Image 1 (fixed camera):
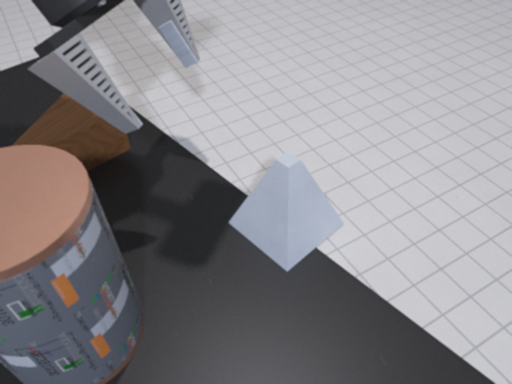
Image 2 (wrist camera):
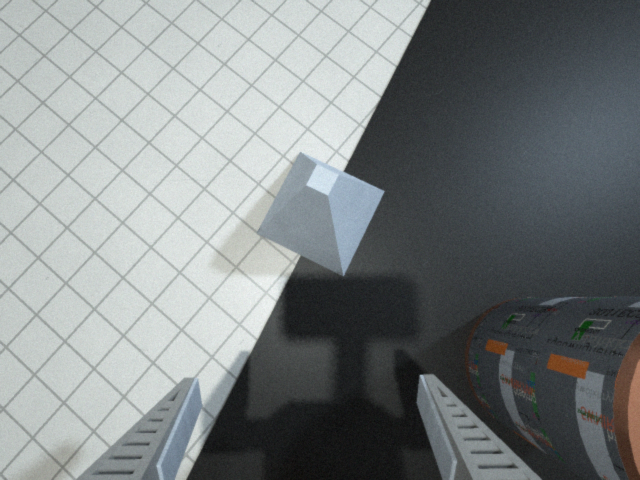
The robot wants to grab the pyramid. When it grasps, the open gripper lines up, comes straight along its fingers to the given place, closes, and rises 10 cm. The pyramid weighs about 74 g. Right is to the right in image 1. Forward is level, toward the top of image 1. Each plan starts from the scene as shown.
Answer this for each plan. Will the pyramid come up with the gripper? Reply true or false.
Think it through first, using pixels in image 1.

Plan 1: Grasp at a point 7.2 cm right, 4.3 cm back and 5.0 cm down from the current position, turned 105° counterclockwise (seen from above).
Open fingertips: (227, 193) and (341, 198)
Their height above the table: 3.8 cm
Way in: clear.
The fingers overlap it by 1.2 cm from their tips.
They meet a corner or a slope.
That's too steep for friction to hold.
Answer: false

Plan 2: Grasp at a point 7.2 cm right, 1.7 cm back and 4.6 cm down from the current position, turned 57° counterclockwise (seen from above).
Open fingertips: (249, 138) and (317, 194)
Their height above the table: 4.2 cm
Way in: clear.
The fingers overlap it by 2.2 cm from their tips.
Width at the pads: 2.7 cm
Once gripped, the pads press on it about 25° from head-on.
Weight: about 74 g
Center of mass: (286, 205)
The pads can hold that.
Answer: true
